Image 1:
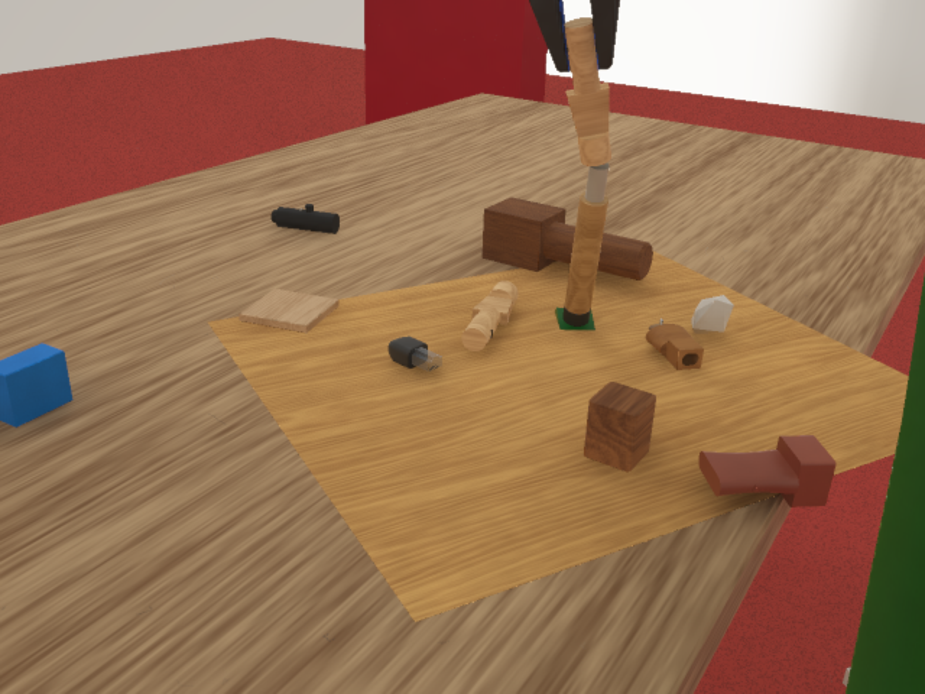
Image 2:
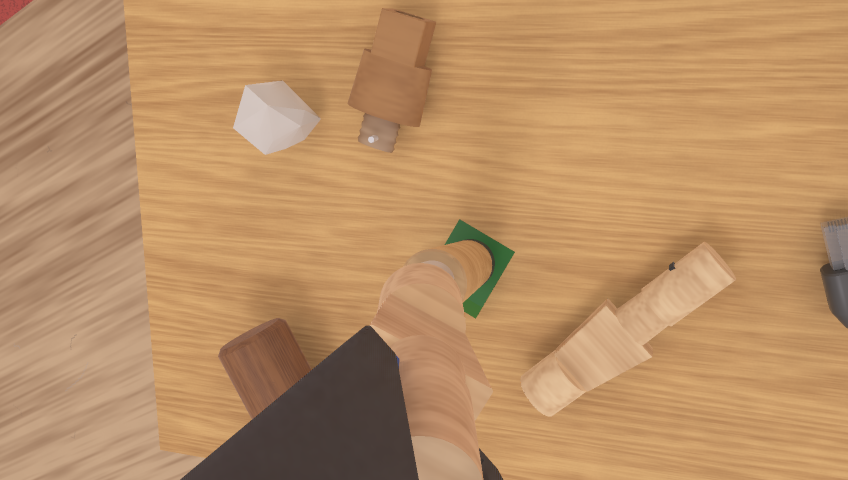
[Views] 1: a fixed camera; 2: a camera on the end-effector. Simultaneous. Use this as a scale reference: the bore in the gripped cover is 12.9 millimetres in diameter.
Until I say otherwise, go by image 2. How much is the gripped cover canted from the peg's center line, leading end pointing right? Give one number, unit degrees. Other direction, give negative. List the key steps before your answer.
Leading end at [420, 302]
50 mm back along its center line: [420, 391]
If it were straight, that would be at [370, 334]
The difference has a component of 47.9 px right
At about 6.0 px/mm, that's 47.9 / 6.0 = 8.0 mm
Its tail end leans asin(8.0 / 50) = 9° that way, so its leading end points left
Answer: -9
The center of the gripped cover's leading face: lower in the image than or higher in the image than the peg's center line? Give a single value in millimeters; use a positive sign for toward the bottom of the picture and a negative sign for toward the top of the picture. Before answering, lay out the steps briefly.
Leading end at [420, 302], peg at [417, 291]
Gap along the axis ≈ 3.1 mm
Pushed straight on, it lands at [422, 301]
Its miss has a component of 9.7 px toward the bottom of the picture
Scale that way ≈ 4.37 px/mm
Offset = 9.7 / 4.37 = 2.2 mm
Answer: 2.2
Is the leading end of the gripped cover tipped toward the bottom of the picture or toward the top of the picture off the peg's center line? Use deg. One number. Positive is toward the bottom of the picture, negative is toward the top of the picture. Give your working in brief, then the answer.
Leading end at [420, 302]
50 mm back along its center line: [420, 391]
If it were straight, that would be at [370, 334]
The difference has a component of 57.8 px toward the bottom of the picture
At about 6.09 px/mm, that's 57.8 / 6.09 = 9.5 mm
Its tail end leans asin(9.5 / 50) = 11° that way, so its leading end points toward the top of the picture
Answer: -11
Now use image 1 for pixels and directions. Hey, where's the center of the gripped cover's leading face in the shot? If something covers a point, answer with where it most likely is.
[596, 159]
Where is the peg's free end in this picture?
[599, 165]
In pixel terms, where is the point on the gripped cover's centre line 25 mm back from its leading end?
[591, 120]
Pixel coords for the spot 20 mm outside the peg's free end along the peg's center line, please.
[604, 134]
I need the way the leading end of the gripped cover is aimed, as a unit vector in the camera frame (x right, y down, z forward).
[0.20, 0.79, 0.58]
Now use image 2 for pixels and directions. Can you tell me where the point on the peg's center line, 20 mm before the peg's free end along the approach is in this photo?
[401, 300]
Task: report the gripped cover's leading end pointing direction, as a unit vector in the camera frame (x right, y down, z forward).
[0.00, -0.21, 0.98]
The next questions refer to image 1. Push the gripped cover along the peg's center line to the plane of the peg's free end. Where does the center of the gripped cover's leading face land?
[595, 163]
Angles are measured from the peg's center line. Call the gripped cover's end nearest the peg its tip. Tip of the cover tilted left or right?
Right
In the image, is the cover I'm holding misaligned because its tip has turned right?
Yes
